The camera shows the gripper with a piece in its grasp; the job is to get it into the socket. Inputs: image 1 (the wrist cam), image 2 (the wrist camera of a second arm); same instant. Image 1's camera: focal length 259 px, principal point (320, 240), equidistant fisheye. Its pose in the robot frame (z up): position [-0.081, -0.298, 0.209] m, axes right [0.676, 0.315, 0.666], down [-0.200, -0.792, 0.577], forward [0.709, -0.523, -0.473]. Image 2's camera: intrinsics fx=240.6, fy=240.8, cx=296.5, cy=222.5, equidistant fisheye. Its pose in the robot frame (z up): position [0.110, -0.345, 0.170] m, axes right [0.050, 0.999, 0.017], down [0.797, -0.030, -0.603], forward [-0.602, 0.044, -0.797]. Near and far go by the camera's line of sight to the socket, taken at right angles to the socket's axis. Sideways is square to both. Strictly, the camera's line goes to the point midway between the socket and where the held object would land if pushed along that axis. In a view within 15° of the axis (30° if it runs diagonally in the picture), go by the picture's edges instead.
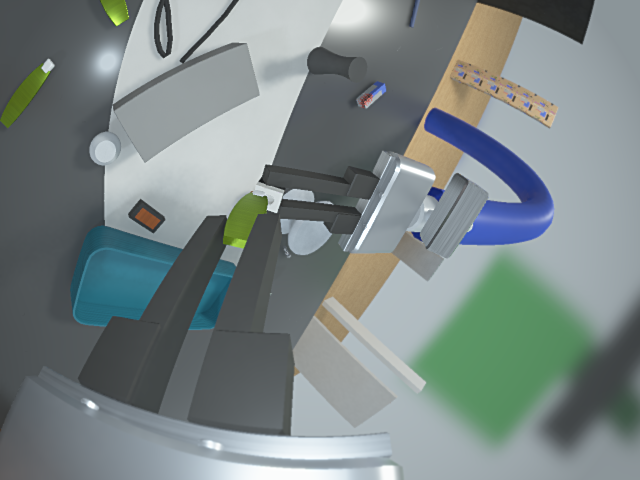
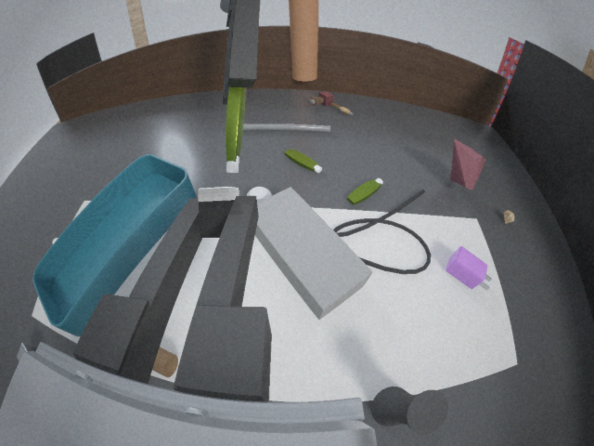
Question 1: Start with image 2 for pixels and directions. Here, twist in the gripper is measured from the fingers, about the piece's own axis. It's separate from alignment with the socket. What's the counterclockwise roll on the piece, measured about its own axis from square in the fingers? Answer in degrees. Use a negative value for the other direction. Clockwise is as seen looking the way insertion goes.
-16.4
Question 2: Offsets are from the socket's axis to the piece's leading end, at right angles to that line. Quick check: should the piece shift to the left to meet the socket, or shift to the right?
It should shift to the left.
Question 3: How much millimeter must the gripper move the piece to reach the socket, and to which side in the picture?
7.0 mm to the left
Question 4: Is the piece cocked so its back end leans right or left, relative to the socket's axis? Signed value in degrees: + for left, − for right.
-3.0
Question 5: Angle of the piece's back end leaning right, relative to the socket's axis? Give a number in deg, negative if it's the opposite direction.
3.0
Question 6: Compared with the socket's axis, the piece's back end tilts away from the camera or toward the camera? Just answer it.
toward
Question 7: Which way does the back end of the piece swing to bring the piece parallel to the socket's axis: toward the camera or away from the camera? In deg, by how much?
3.0° away
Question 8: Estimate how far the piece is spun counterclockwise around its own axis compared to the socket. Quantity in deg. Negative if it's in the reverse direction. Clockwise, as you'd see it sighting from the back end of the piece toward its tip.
4.6
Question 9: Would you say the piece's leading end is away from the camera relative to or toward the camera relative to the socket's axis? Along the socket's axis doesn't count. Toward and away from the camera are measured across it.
away
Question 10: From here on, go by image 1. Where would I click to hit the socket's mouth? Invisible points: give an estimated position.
(266, 199)
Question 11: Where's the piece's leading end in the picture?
(259, 194)
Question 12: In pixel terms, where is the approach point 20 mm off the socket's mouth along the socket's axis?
(259, 212)
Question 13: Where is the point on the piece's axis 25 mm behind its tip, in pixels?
(251, 209)
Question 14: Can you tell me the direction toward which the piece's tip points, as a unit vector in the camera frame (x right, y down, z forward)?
[-0.03, -0.50, 0.86]
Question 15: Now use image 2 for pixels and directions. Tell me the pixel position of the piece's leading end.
(232, 172)
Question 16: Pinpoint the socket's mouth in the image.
(219, 188)
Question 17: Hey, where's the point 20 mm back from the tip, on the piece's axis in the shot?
(234, 135)
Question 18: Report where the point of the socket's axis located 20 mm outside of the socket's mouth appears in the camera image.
(218, 149)
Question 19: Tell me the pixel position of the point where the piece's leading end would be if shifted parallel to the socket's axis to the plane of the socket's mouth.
(232, 187)
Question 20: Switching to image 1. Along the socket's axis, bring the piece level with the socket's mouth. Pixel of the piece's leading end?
(262, 189)
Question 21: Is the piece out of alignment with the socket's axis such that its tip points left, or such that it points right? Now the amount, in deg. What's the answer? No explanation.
1.3° left
